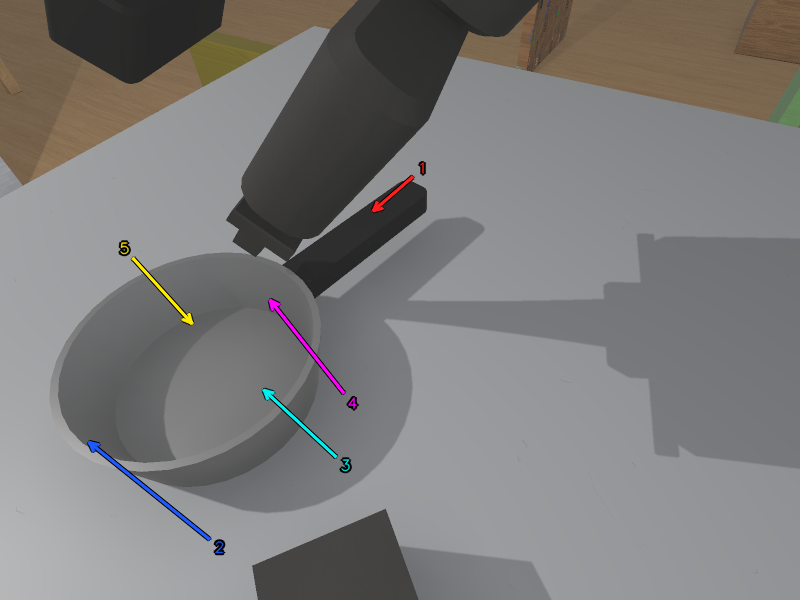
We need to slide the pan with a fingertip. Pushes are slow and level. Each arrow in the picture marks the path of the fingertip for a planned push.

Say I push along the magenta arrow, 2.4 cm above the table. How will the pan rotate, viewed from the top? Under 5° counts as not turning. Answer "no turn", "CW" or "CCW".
CCW
